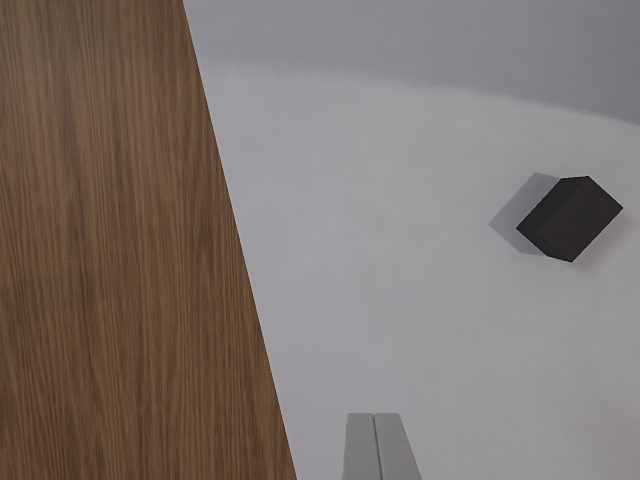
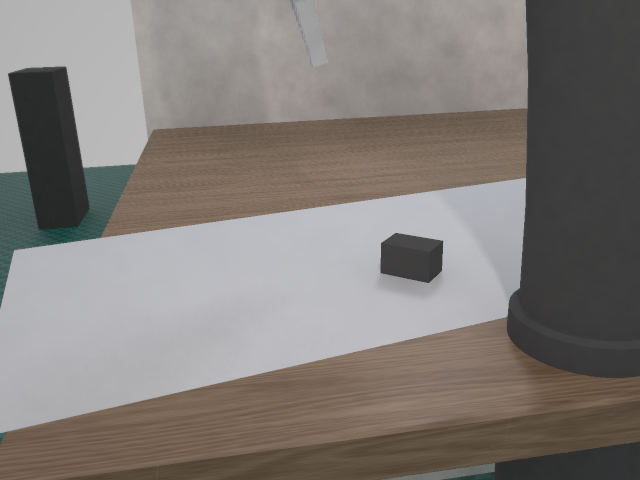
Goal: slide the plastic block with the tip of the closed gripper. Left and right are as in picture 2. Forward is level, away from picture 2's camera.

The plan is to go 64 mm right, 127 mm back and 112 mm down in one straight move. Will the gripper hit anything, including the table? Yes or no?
No
